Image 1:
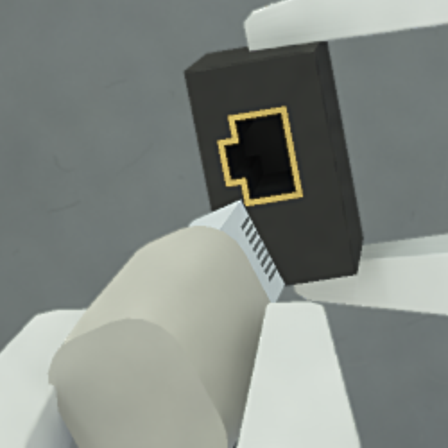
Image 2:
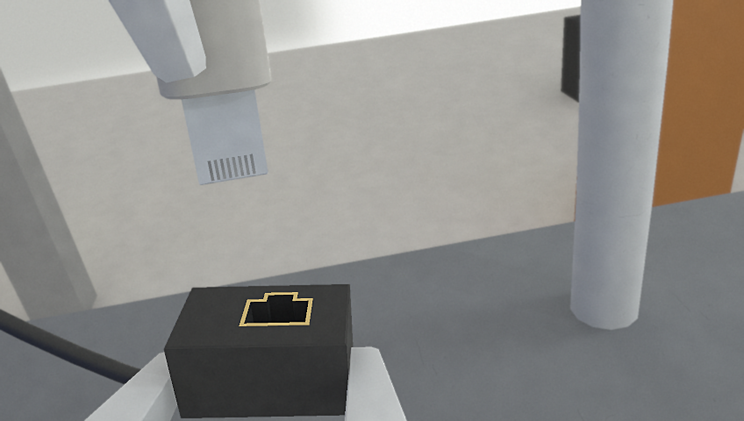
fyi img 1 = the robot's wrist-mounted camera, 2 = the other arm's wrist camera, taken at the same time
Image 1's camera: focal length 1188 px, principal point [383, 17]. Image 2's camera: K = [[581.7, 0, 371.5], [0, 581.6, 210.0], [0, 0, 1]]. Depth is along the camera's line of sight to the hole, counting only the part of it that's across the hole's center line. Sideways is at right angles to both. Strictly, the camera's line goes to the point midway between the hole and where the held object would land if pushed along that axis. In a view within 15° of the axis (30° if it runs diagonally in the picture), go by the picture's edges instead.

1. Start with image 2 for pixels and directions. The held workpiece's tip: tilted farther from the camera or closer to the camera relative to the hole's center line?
closer
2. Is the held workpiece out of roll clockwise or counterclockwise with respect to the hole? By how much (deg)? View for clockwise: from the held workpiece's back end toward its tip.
counterclockwise, 16°
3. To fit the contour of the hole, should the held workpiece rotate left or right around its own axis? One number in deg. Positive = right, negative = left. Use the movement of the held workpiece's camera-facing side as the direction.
-16
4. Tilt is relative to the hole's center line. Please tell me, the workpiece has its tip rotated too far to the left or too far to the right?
Too far to the right.
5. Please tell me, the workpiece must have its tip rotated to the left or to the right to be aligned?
To the left.
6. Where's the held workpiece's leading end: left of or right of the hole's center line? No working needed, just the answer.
left
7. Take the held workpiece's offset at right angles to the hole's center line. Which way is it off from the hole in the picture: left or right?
Left
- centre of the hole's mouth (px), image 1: [265, 156]
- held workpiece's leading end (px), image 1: [239, 251]
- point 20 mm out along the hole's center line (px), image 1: [244, 192]
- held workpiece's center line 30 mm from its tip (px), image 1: [161, 373]
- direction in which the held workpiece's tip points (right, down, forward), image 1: [0.13, -0.19, 0.97]
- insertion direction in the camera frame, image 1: [0.04, -0.11, 0.99]
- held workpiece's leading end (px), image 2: [233, 174]
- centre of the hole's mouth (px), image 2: [277, 311]
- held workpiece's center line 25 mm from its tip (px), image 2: [205, 25]
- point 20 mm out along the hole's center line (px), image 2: [266, 224]
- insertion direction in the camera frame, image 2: [0.02, 0.88, 0.47]
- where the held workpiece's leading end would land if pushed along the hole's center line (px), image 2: [253, 312]
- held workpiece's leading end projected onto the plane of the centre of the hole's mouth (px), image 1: [271, 187]
